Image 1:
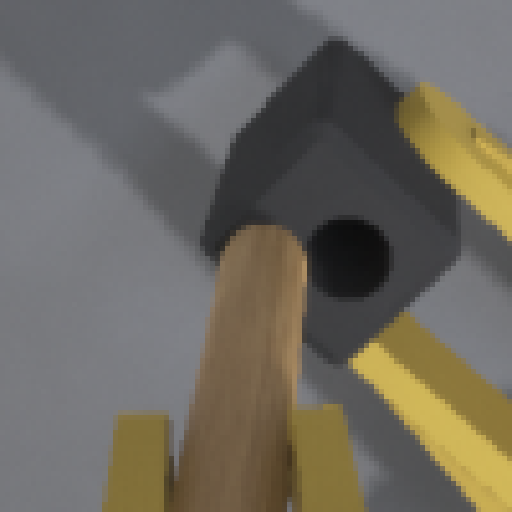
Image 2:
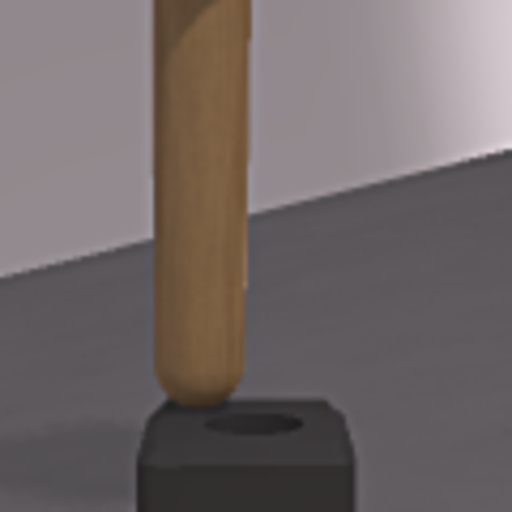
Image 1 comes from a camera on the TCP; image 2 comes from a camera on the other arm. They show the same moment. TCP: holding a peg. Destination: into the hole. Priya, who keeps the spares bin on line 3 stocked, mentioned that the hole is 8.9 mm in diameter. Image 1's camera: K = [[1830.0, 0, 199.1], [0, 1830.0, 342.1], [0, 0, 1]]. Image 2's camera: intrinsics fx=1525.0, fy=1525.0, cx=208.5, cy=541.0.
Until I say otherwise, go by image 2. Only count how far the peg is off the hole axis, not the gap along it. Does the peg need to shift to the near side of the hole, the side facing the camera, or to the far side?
near
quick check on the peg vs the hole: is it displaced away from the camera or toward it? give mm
away from the camera, 6.5 mm
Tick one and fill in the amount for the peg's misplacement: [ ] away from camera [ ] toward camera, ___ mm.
Away from camera, 6.5 mm
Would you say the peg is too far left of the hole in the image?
Yes
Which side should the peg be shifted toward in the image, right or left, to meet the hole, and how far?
Right, 5.1 mm
